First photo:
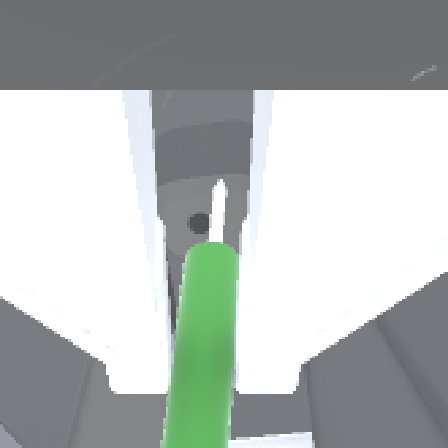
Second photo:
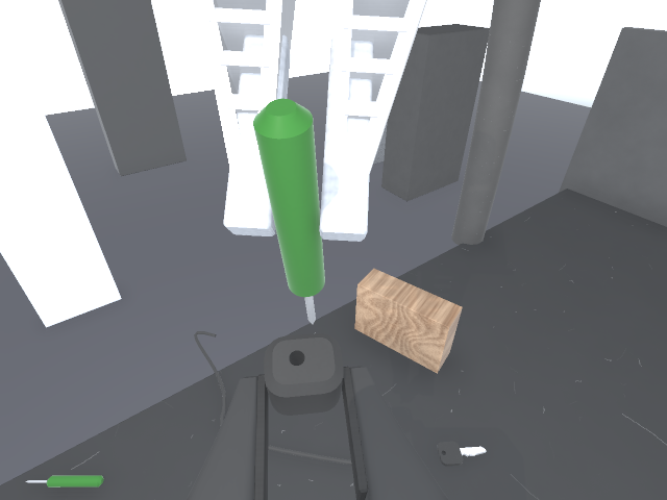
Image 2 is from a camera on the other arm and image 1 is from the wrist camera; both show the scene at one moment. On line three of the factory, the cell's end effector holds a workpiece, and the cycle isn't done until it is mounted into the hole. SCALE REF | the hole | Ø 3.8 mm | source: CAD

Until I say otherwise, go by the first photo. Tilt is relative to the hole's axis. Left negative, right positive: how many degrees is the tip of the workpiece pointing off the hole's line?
3°
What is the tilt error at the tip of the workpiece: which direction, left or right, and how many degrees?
Right, 3°
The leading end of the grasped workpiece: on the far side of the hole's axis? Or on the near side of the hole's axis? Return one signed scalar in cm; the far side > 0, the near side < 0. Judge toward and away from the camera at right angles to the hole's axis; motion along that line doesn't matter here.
-0.86
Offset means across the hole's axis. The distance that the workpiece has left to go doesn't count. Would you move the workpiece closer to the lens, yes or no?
No
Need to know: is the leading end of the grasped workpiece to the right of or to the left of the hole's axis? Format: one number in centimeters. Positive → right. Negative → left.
0.31
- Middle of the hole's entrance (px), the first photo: [200, 223]
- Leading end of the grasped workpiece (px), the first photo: [221, 179]
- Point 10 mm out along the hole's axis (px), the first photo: [199, 264]
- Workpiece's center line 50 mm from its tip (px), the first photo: [197, 423]
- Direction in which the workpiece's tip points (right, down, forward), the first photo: [0.08, -0.71, 0.70]
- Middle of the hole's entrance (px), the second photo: [296, 358]
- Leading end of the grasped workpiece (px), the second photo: [312, 323]
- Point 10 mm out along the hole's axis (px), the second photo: [295, 339]
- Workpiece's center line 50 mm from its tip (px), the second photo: [290, 170]
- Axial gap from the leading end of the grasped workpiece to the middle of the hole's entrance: 0.09 cm
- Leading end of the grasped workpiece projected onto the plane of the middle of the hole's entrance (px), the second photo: [312, 325]
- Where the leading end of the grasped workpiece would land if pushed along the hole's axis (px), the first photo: [221, 175]
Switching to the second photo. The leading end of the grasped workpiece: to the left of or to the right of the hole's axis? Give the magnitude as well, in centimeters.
Right, 0.42 cm
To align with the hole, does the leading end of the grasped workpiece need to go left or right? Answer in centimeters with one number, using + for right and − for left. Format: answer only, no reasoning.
-0.42
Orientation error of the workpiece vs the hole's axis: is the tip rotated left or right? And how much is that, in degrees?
Right, 3°
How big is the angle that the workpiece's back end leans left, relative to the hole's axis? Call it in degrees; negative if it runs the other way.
3
